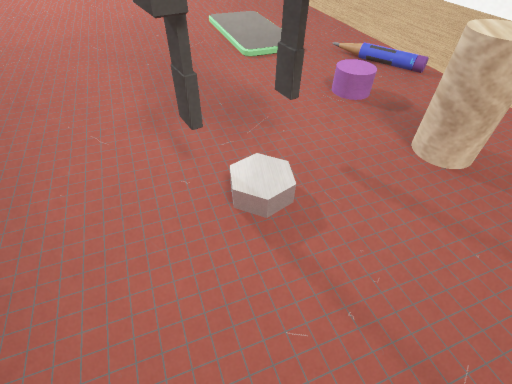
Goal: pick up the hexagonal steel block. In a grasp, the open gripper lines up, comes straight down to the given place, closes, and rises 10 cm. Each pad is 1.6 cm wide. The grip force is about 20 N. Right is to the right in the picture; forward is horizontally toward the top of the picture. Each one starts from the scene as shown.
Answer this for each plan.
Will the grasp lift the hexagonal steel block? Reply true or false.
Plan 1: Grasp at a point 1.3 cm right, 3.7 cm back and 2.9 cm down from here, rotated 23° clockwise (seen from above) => true
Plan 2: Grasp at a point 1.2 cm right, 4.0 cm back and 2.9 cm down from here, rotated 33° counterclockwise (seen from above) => true
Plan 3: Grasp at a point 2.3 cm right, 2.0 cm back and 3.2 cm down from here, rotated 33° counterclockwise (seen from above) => false
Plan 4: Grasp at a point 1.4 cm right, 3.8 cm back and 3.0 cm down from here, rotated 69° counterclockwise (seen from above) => true
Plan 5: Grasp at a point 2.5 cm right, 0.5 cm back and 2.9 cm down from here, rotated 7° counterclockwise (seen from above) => false
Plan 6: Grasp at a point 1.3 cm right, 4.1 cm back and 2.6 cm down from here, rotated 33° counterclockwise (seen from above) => true
